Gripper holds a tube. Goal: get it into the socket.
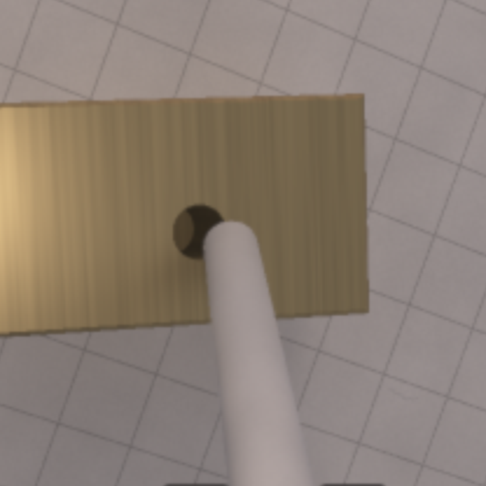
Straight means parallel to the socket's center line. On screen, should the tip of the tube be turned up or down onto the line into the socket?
down

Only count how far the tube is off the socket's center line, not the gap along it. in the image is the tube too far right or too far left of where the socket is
too far right

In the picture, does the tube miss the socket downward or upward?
It misses downward in the picture.

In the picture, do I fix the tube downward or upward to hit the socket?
Fix it upward in the picture.

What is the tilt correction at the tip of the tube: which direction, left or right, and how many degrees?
Left, 12°

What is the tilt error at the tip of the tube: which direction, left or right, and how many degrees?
Right, 12°

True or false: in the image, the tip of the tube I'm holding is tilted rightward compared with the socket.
True
